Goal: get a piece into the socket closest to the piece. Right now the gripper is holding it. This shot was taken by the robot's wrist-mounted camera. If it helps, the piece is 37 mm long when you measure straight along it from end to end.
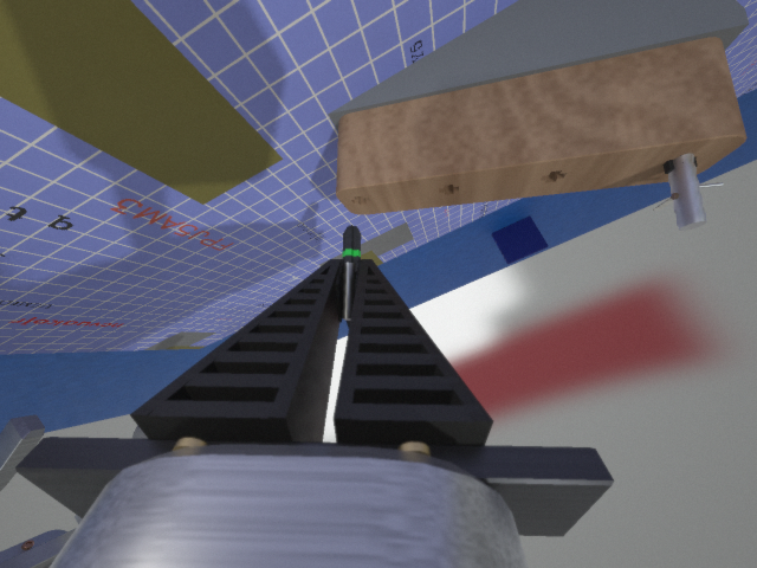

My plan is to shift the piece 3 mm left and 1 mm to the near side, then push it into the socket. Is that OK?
Not yet. That move goes the wrong way. Twist the piece 3° clockwise, as seen from its tail end. Shift the piece 3 mm right and 1 mm to the near side. Then slide it straight in.
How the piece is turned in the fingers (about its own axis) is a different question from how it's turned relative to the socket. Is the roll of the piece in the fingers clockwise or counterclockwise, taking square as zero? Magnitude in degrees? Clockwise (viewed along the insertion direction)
Can't tell exactly from this view: somewhere between 9° counterclockwise and 43° counterclockwise. I'd look again from closer, or from another side.
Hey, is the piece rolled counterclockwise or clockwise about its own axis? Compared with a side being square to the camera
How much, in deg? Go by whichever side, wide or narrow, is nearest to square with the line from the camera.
Hard to tell from this view: somewhere between 6° counterclockwise and 40° counterclockwise. A closer look or another angle would help.
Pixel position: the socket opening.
(361, 200)
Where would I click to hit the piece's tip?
(352, 226)
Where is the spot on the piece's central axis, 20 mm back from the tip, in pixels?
(351, 275)
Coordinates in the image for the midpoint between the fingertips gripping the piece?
(352, 277)
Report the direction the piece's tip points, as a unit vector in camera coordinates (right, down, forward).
[0.01, -0.98, 0.19]
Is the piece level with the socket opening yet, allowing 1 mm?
No
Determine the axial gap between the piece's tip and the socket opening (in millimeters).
11 mm
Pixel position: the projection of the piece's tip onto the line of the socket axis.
(360, 226)
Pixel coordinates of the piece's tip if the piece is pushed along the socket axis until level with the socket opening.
(353, 201)
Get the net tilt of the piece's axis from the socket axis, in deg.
0°
